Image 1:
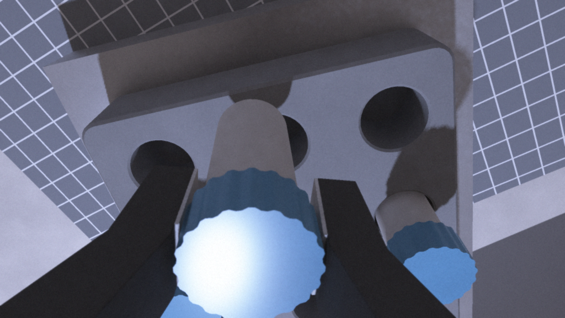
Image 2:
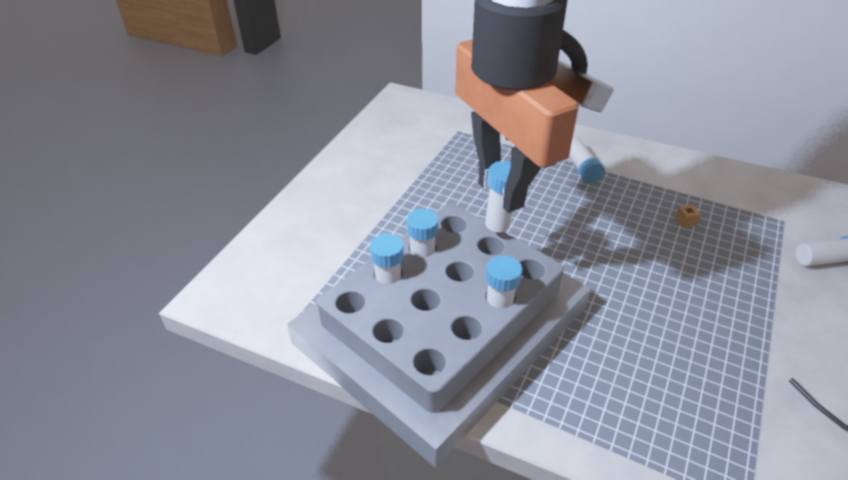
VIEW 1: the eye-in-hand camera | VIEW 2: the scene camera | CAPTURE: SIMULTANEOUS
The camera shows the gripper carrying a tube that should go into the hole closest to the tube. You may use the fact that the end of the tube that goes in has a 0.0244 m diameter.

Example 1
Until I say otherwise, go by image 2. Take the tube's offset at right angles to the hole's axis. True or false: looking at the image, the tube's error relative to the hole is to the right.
True

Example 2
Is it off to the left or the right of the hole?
right

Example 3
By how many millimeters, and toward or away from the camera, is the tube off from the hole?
15 mm away from the camera.

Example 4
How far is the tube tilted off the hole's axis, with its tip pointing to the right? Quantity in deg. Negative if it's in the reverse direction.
-2

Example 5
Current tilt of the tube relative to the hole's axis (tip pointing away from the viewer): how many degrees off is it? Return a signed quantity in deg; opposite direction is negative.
2

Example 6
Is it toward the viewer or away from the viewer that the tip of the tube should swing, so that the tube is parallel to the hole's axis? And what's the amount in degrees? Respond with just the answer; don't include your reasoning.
2° toward

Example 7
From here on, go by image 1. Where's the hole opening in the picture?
(275, 145)

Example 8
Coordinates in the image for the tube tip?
(252, 131)

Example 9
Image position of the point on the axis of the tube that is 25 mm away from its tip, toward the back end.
(251, 166)

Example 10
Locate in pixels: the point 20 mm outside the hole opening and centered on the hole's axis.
(275, 170)

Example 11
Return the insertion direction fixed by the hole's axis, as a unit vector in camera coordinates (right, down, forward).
[-0.02, -0.48, 0.88]

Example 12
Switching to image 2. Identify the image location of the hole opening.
(491, 245)

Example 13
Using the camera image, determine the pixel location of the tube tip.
(497, 224)

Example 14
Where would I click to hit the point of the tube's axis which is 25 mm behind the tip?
(500, 205)

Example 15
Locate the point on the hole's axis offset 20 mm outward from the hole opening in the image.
(492, 230)

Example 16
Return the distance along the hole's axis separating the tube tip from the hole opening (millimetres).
15

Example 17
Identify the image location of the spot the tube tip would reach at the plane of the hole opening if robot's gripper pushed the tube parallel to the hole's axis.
(496, 235)

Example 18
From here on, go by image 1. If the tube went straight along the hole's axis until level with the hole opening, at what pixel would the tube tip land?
(254, 115)

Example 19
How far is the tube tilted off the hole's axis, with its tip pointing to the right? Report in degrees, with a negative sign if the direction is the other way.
-3

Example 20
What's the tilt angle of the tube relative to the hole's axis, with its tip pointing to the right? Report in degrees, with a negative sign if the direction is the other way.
-3
